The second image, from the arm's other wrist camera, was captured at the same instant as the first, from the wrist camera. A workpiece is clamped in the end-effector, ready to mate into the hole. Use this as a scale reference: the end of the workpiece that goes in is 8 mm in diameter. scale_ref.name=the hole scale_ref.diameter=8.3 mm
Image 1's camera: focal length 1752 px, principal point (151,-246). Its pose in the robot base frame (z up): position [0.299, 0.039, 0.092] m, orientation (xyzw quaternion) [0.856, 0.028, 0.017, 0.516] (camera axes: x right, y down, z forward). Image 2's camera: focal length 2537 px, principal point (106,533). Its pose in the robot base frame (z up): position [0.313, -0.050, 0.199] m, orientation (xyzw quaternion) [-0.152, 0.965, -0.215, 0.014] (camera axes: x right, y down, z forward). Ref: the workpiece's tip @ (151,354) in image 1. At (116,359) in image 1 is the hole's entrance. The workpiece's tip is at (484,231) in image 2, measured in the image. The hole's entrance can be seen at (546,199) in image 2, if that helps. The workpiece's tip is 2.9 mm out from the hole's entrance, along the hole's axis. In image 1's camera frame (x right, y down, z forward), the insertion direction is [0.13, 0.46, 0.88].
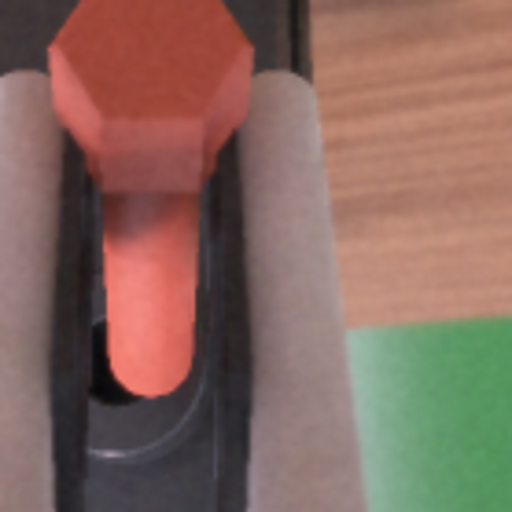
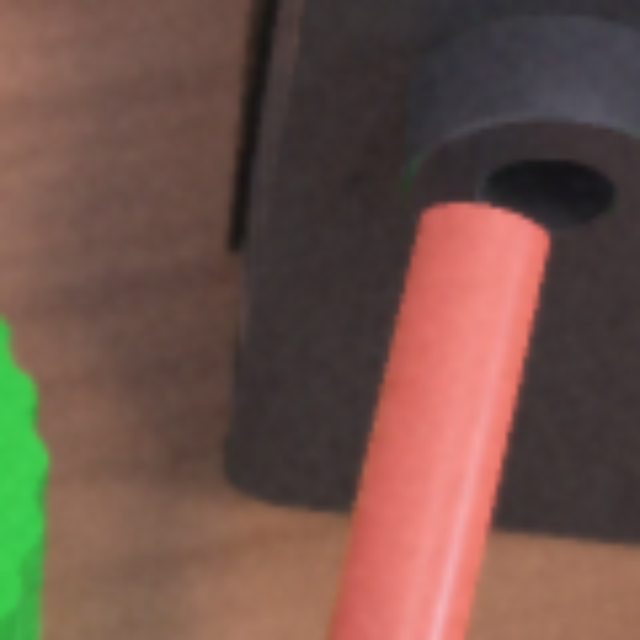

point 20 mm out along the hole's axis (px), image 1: (82,323)
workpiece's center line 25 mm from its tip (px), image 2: (399,613)
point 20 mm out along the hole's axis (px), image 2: (536,484)
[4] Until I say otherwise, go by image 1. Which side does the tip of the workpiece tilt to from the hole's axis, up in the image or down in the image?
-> down
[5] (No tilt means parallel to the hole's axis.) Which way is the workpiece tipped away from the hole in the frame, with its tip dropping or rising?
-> dropping
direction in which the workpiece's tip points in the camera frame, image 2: [0.24, -0.94, 0.24]
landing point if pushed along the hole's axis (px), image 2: (486,191)
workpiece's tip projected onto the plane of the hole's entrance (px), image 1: (155,359)
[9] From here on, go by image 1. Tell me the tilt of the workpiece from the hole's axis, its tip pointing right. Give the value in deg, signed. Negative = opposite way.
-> -8
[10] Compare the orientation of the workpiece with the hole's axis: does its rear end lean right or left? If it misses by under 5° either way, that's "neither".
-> right
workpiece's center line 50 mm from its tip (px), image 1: (151,120)
